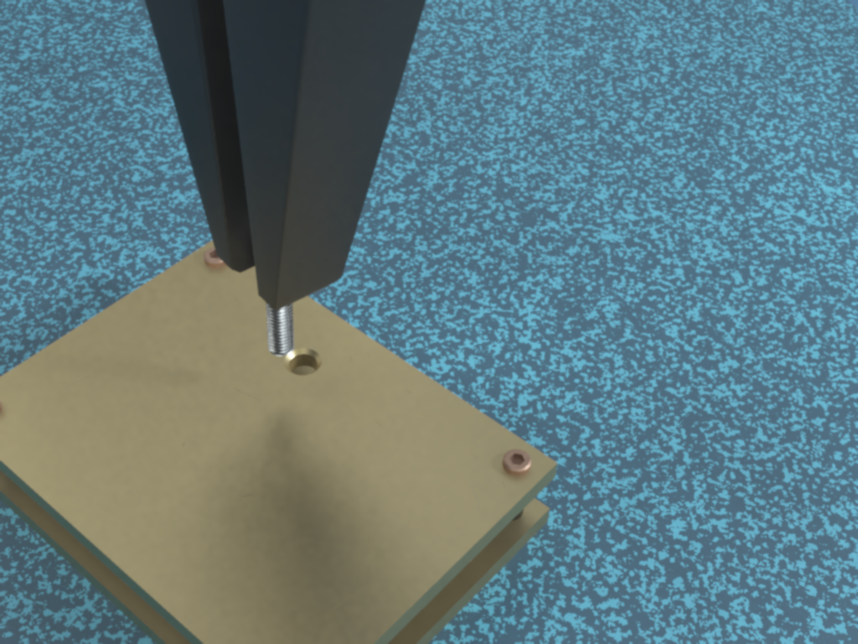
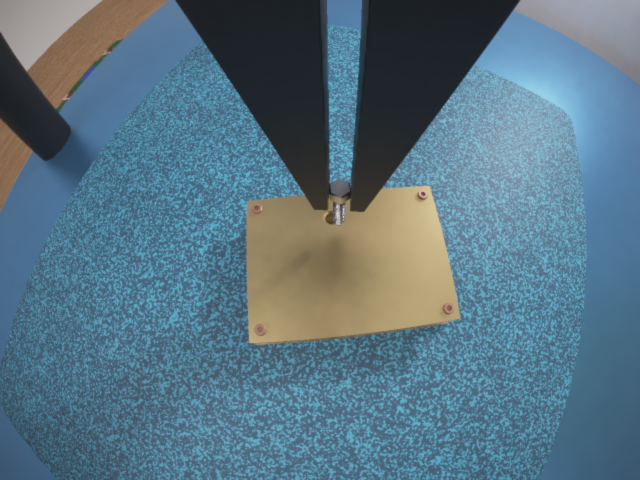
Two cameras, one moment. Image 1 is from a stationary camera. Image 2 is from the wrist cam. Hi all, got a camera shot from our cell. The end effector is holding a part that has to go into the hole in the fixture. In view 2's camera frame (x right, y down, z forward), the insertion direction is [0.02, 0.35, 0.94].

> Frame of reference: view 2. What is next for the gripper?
Swing the part's top 3° to the near side, pivoting on its tip. Shift the part 3.5 mm left and 6.9 mm to the far side. Then slide it straight in.
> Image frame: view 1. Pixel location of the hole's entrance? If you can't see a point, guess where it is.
(302, 361)
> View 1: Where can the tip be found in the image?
(281, 348)
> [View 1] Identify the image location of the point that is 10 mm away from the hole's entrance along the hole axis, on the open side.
(300, 327)
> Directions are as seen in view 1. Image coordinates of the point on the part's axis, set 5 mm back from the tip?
(280, 329)
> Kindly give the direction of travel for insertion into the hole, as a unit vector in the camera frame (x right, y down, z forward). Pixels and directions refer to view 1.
[-0.03, 0.70, 0.71]
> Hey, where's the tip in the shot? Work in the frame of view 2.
(338, 220)
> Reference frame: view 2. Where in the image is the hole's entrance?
(331, 217)
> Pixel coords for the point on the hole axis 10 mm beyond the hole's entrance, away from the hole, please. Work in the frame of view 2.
(331, 207)
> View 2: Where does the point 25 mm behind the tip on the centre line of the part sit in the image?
(340, 187)
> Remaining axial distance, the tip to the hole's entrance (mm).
11.3 mm
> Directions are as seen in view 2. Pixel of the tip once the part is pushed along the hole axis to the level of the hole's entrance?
(337, 231)
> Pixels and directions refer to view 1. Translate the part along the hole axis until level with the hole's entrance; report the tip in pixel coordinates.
(284, 387)
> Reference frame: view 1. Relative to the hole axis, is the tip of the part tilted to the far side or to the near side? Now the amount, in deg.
Near side, 2°
